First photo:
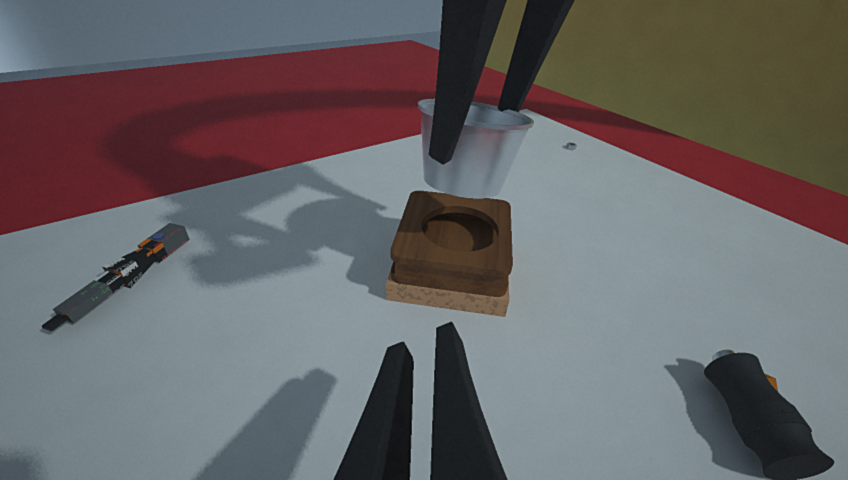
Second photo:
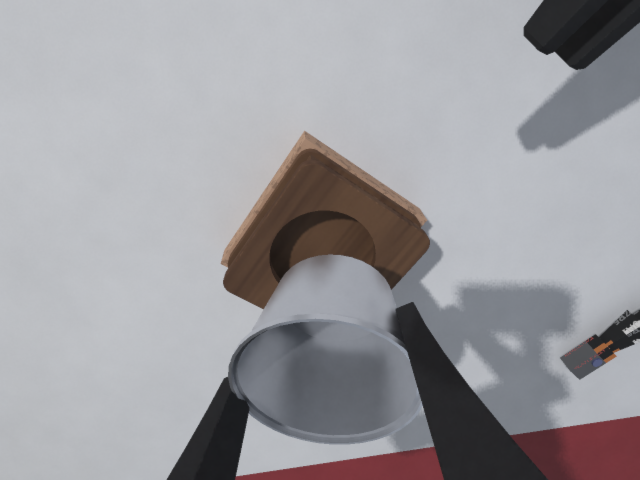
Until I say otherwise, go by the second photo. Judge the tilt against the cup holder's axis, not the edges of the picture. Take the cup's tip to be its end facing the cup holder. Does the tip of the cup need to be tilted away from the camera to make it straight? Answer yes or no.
yes
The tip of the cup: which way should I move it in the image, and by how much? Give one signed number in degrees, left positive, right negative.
10°
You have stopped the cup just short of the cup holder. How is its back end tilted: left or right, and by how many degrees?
Left, 10°
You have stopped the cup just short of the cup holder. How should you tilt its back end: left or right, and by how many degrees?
Right, 10°
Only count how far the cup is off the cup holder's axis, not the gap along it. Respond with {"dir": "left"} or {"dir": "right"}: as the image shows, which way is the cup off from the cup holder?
{"dir": "right"}
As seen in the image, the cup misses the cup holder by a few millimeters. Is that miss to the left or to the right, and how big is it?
To the right, 2.5 mm
